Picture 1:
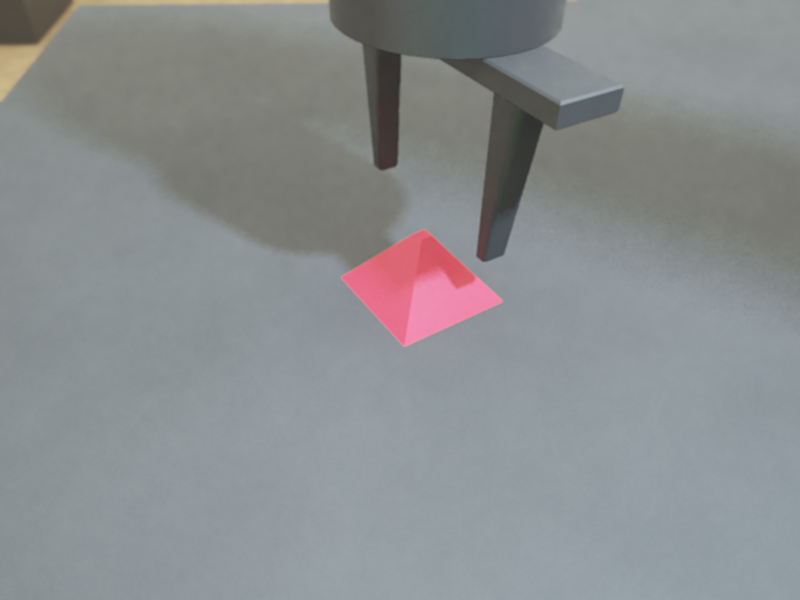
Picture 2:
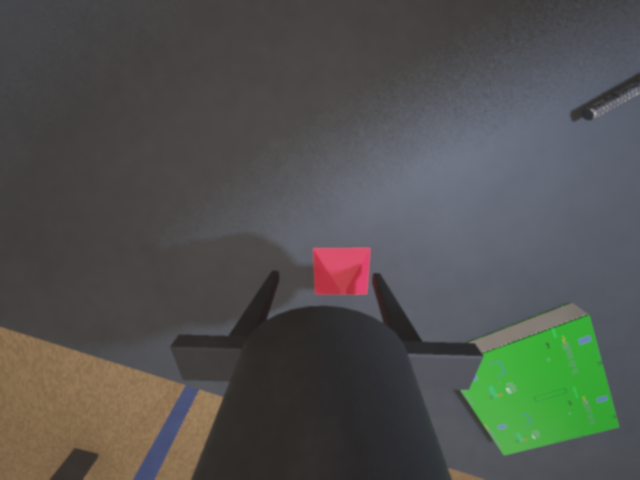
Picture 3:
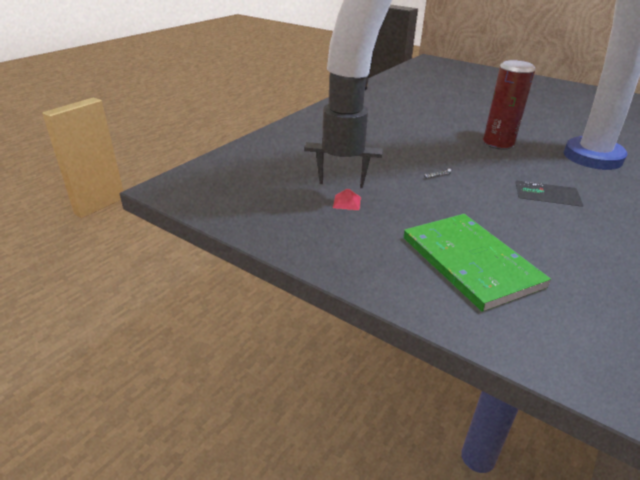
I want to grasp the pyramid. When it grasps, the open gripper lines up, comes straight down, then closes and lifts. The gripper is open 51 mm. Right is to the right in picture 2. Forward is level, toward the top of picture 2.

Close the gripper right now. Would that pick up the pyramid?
No.
